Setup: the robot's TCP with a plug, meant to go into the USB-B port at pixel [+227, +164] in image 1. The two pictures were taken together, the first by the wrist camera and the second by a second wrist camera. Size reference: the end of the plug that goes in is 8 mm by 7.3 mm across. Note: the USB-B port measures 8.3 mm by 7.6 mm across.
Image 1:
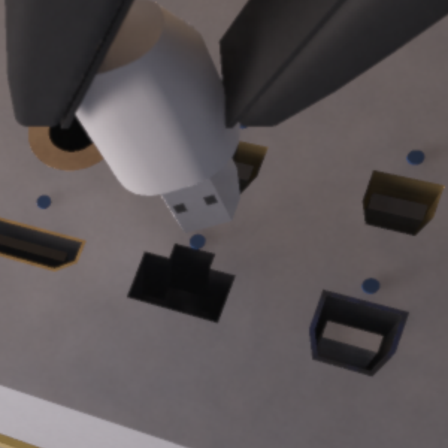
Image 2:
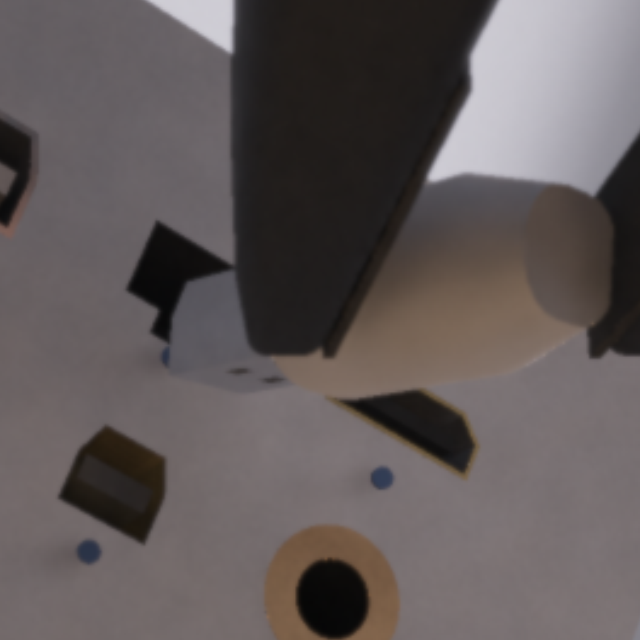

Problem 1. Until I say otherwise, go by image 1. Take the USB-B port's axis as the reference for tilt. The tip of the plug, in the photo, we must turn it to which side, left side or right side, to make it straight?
left
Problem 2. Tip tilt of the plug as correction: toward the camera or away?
As correction, the tip should be tilted 3° away from the camera.
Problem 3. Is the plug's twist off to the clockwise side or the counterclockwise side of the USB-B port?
counterclockwise
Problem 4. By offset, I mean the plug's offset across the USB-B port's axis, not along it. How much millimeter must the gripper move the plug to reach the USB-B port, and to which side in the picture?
1.6 mm to the right
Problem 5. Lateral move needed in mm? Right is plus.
1.6 mm
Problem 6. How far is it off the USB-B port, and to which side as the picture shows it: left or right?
1.6 mm to the left
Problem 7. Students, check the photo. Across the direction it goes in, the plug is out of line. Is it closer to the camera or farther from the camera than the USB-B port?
Closer
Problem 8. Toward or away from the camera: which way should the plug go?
Away from the camera
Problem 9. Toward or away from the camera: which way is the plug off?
Toward the camera
